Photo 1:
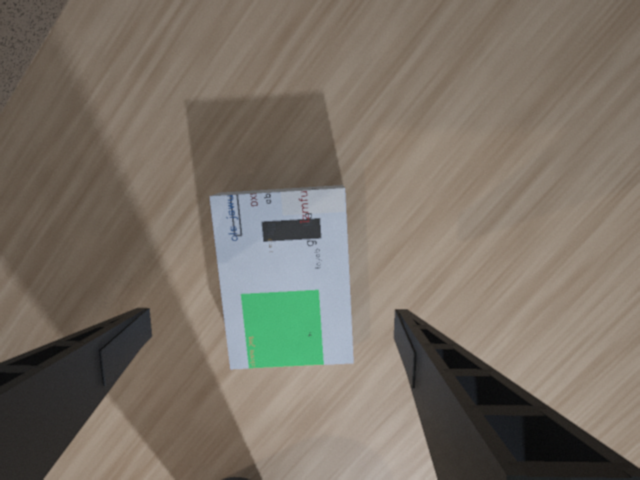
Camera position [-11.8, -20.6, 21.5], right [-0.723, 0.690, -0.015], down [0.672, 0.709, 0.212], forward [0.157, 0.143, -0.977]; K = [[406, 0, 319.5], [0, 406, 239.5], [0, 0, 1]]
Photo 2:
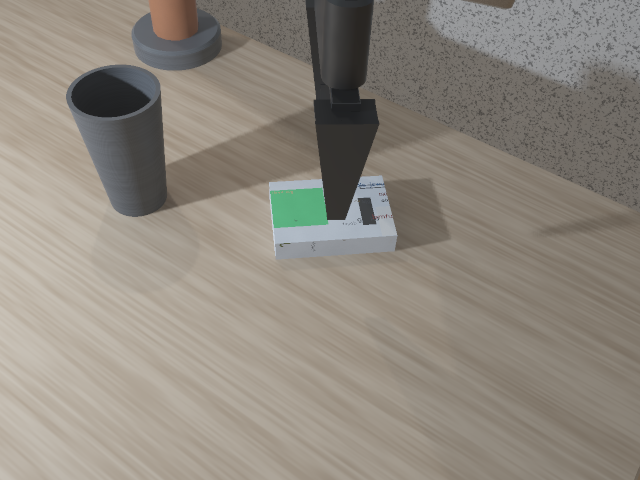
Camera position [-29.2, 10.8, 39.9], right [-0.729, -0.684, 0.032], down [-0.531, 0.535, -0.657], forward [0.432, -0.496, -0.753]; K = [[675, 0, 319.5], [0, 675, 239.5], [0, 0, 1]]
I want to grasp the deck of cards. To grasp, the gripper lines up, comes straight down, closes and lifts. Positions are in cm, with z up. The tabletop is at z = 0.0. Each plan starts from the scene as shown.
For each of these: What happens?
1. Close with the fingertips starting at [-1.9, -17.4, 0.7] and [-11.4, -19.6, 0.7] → A finger hits the deck of cards on the way in.
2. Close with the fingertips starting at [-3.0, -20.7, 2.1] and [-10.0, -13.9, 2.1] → The fingers miss it, and close on air.
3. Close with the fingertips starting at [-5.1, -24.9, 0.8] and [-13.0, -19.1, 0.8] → The fingers miss it, and close on air.
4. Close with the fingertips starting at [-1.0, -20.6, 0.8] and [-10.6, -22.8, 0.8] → It slips out as the fingers close.
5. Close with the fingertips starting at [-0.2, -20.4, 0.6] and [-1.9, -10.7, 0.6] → It slips out as the fingers close.
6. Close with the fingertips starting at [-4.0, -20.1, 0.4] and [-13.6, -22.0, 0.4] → A finger hits the deck of cards on the way in.
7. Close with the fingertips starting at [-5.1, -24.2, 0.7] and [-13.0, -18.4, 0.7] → It slips out as the fingers close.
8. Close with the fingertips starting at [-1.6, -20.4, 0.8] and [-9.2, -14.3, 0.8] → It's held firmly, and lifts cleanly.
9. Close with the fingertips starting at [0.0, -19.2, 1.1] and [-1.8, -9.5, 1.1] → It slips out as the fingers close.
